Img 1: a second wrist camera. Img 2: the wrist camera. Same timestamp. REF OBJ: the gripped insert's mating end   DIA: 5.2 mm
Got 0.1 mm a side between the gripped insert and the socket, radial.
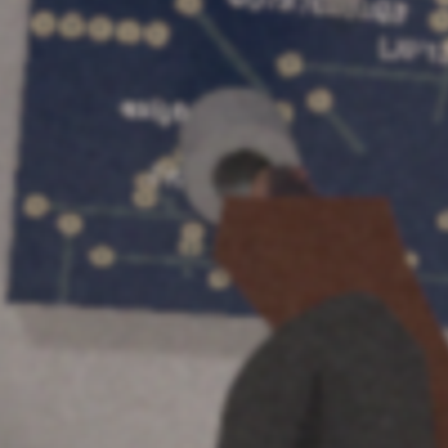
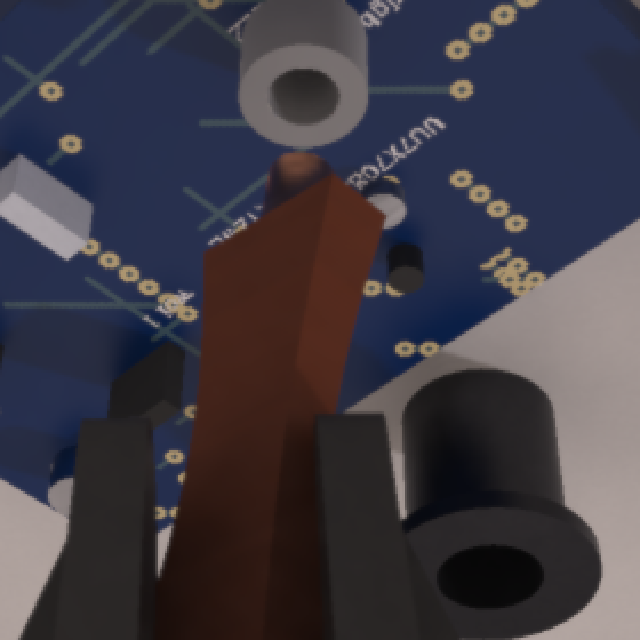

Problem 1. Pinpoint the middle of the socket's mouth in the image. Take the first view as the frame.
[243, 177]
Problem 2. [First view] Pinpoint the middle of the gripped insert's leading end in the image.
[279, 189]
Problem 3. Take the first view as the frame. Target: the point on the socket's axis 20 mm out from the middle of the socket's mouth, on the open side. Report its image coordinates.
[272, 301]
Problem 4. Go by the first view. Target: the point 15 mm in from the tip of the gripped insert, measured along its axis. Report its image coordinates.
[333, 286]
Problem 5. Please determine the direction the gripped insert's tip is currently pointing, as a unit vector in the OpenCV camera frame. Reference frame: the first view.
[-0.31, -0.55, 0.78]
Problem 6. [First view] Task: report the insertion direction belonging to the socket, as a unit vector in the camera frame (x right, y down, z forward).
[-0.17, -0.54, 0.83]
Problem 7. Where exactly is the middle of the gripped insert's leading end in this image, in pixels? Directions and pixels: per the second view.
[302, 174]
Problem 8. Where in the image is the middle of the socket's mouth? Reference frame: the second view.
[303, 97]
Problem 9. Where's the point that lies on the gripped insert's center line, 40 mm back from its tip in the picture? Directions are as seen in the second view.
[228, 632]
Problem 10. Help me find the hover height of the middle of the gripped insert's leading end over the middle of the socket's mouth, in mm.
5.7 mm
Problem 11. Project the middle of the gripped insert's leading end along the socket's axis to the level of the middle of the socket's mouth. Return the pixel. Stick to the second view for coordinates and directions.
[303, 127]
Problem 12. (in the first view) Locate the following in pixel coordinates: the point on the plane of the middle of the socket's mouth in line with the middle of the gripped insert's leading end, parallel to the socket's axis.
[271, 157]
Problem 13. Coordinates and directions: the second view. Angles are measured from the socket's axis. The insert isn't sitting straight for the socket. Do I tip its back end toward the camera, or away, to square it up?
Toward
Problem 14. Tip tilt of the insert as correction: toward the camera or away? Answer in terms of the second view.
As correction, the tip should be tilted 6° away from the camera.
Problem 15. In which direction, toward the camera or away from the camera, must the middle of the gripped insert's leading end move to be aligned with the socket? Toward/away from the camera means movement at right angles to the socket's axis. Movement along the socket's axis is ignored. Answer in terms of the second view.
Toward
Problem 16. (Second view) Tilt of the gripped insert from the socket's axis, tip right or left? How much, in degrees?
Right, 6°
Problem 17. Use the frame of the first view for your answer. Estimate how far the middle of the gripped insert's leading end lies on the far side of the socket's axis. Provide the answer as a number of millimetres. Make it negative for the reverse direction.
-1.2
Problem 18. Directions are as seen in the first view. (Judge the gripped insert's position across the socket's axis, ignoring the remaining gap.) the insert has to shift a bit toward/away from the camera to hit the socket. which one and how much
away, 1.2 mm
